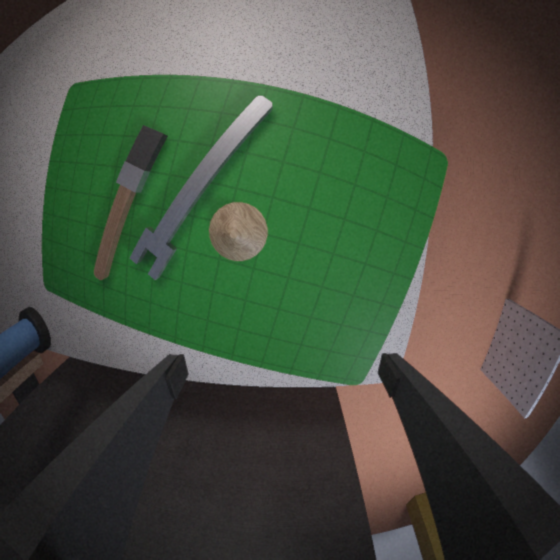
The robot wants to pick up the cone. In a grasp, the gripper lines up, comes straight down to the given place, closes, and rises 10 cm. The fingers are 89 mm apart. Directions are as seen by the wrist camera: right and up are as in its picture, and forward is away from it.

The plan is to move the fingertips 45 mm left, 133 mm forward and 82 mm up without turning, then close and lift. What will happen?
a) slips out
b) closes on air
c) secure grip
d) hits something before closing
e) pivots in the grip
a

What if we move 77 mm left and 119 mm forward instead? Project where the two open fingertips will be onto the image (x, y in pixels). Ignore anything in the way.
[158, 319] and [245, 322]

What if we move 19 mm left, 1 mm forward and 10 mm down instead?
[155, 378] and [338, 385]

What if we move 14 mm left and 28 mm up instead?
[156, 303] and [353, 304]

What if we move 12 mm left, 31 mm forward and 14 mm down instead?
[188, 367] and [338, 369]

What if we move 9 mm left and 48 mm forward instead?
[200, 339] and [337, 340]

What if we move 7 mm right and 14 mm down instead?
[203, 392] and [389, 388]

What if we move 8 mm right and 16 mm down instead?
[206, 396] and [391, 392]

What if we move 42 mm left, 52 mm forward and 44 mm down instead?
[165, 391] and [286, 400]
